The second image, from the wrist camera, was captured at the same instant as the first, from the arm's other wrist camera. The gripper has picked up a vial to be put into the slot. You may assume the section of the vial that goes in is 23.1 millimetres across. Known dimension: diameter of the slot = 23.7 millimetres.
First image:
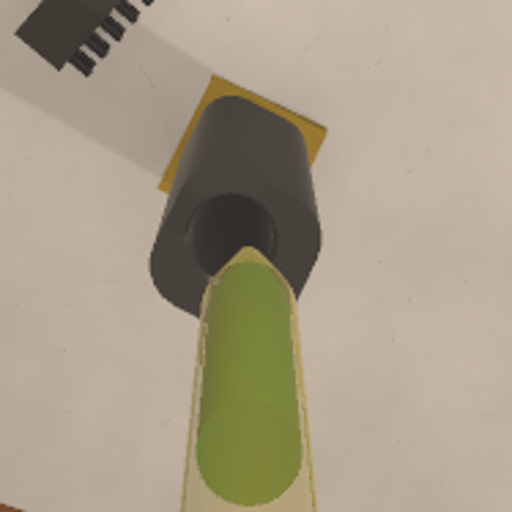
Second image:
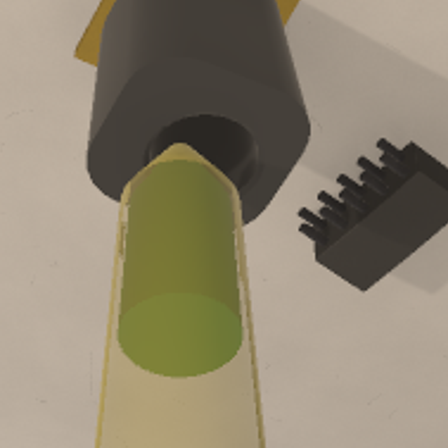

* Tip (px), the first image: (249, 257)
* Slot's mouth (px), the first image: (230, 239)
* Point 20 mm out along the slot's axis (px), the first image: (226, 282)
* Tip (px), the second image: (180, 154)
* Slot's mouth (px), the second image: (204, 162)
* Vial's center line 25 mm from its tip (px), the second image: (180, 220)
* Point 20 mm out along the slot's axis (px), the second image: (208, 217)
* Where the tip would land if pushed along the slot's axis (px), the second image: (180, 149)
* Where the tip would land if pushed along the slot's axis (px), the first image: (249, 252)

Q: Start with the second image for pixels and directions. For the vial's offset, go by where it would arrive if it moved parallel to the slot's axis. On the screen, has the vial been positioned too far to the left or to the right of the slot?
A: It has been positioned too far to the left.

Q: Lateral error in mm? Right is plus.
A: -5 mm

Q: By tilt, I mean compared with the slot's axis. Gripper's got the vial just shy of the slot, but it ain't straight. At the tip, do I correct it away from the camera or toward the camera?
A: Toward

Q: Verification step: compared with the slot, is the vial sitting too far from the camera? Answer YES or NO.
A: NO

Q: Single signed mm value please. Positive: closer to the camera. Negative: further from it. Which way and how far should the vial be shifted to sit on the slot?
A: -4

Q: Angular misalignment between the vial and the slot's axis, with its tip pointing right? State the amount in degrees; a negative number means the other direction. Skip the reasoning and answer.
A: 1.0

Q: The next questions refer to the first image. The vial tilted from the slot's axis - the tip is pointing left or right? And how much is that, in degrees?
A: 1.4° left

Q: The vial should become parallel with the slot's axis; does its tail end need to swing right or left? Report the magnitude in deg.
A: 1.4° left
